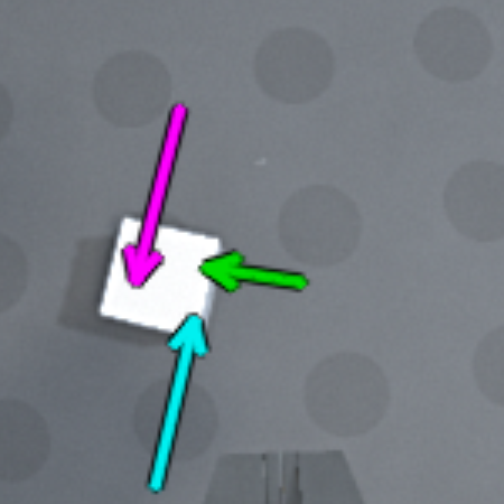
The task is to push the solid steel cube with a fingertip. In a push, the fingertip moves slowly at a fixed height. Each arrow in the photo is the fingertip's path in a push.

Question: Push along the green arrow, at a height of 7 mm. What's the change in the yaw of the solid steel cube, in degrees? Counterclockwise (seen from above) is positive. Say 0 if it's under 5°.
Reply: 9
